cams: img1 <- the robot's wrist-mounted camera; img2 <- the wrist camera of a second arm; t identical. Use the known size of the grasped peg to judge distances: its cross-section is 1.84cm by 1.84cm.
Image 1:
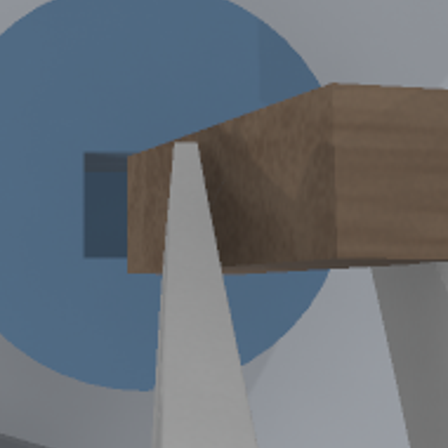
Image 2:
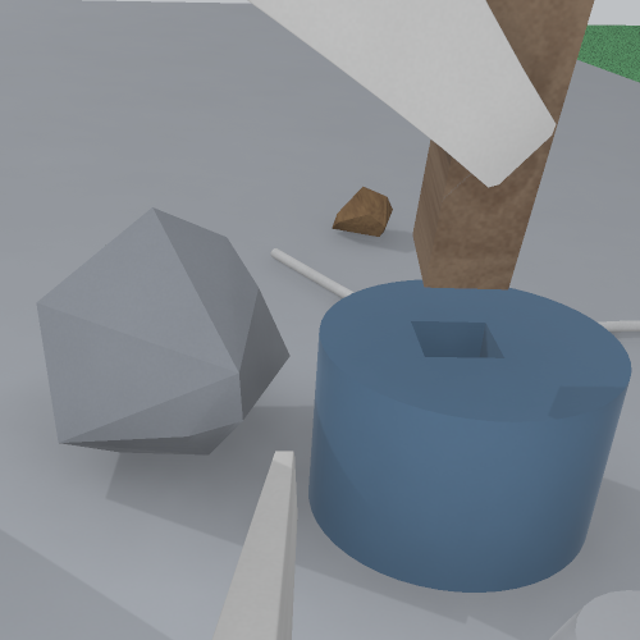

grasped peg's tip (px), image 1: (182, 216)
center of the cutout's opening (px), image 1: (136, 204)
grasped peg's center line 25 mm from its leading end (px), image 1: (250, 203)
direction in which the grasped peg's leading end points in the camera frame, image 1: [-0.27, 0.11, 0.96]
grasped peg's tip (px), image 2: (459, 261)
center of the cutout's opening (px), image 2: (456, 339)
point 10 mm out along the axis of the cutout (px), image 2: (462, 300)
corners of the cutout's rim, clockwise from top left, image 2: (410, 320), (485, 322), (504, 358), (424, 356)
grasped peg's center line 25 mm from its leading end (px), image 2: (483, 159)
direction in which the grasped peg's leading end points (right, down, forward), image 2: [-0.11, 0.65, 0.76]
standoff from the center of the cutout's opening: 21 mm
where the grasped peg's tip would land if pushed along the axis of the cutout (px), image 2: (446, 349)
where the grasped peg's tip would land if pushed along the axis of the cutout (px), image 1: (168, 225)

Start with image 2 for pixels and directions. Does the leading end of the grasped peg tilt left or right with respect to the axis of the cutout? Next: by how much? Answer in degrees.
4.2° left

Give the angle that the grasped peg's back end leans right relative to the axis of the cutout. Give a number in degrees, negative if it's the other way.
+4.2

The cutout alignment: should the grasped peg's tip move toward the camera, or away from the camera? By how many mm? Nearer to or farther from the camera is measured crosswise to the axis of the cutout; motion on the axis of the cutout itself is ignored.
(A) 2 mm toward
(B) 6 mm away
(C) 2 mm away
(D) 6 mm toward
B

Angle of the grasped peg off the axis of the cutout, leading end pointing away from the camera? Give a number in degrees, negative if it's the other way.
+15.0

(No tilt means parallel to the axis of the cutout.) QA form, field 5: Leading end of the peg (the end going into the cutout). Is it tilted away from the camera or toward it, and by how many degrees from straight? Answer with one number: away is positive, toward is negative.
15.0°

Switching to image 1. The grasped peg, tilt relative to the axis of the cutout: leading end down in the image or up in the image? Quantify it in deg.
0.0°
